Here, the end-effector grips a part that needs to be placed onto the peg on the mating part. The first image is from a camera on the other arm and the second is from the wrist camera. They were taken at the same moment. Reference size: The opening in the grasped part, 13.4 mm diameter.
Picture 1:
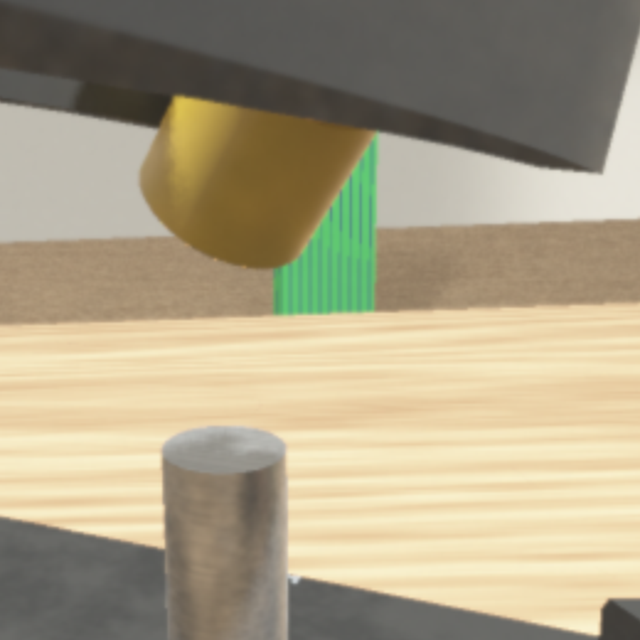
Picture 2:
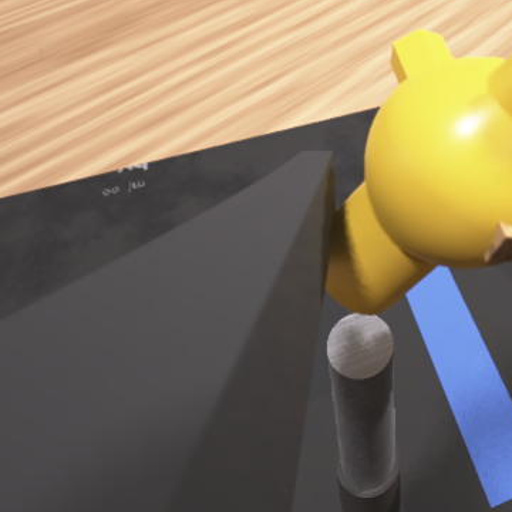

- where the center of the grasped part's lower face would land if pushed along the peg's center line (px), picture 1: (226, 448)
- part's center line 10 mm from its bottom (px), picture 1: (269, 122)
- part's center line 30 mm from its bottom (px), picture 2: (469, 157)

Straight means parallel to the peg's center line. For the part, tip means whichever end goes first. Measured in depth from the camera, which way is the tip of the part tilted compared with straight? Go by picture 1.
Away from the camera
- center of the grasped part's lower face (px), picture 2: (356, 264)

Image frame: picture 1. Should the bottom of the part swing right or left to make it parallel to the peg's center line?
right
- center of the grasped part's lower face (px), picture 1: (222, 207)
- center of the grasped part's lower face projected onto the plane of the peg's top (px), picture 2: (361, 343)
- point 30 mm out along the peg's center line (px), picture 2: (353, 243)
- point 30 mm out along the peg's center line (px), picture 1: (218, 144)
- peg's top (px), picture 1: (223, 448)
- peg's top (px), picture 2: (360, 344)
